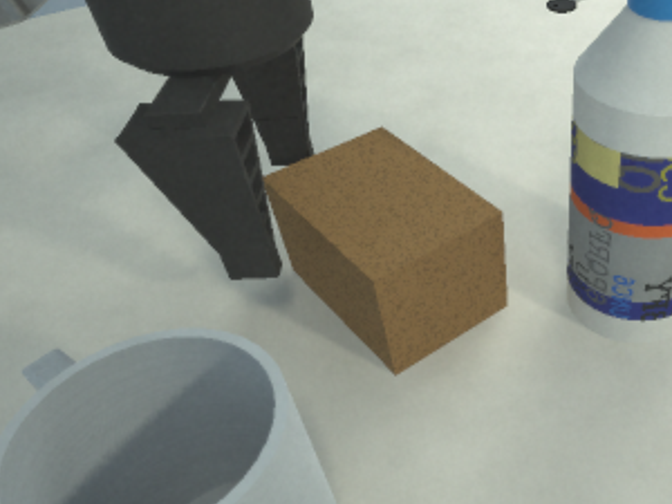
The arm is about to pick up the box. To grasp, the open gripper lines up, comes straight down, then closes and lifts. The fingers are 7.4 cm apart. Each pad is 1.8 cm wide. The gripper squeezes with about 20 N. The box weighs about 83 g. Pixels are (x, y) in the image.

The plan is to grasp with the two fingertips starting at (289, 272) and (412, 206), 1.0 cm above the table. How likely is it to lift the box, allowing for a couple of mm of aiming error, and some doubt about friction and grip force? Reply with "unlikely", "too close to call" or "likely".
likely
